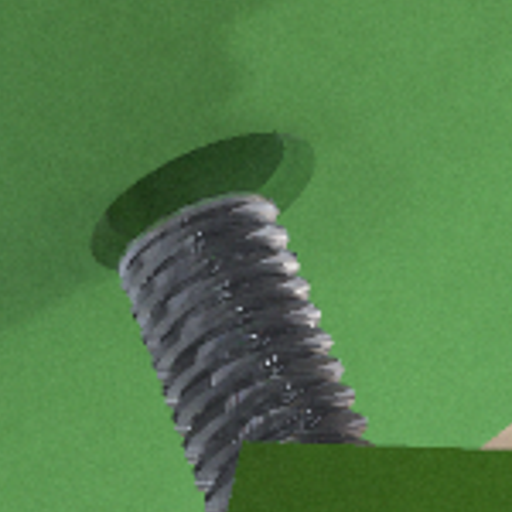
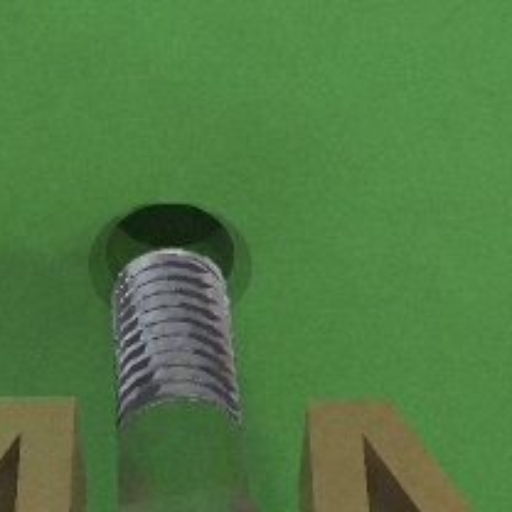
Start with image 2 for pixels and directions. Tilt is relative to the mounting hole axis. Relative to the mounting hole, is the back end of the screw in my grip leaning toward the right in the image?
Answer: Yes

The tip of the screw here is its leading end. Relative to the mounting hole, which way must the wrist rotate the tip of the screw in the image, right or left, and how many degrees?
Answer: Right, 2 degrees

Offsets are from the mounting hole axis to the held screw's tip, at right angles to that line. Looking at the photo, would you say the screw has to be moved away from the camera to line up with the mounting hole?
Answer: No

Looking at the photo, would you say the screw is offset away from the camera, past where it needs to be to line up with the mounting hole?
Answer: Yes

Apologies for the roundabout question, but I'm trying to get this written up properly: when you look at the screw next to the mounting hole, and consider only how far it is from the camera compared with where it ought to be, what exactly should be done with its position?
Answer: Move it closer to the camera
